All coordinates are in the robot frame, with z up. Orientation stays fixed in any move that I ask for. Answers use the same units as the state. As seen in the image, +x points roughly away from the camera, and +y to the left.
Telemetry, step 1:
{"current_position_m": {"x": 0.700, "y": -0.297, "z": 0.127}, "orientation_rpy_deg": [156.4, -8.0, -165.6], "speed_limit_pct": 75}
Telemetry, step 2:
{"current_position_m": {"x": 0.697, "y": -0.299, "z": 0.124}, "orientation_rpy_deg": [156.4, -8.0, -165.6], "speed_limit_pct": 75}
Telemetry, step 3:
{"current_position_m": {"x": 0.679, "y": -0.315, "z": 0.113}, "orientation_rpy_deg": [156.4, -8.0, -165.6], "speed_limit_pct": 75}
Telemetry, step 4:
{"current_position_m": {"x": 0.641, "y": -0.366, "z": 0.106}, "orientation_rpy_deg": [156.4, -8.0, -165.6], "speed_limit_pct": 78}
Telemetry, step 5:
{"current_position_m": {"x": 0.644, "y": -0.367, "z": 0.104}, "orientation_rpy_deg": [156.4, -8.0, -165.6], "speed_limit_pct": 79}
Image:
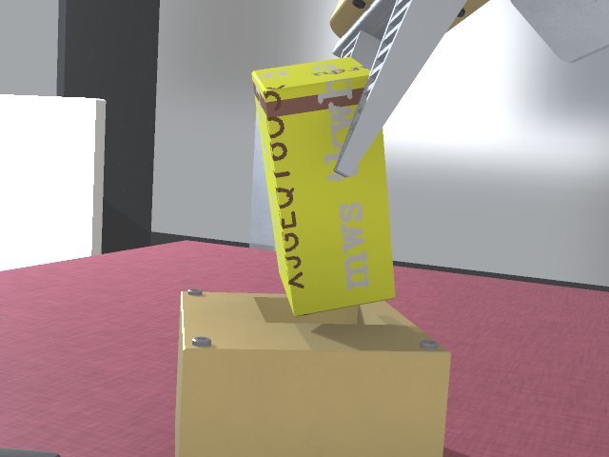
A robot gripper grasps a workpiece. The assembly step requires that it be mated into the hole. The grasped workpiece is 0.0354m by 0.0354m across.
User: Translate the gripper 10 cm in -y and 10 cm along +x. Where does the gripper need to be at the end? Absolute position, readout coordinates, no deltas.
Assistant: {"x": 0.744, "y": -0.467, "z": 0.104}
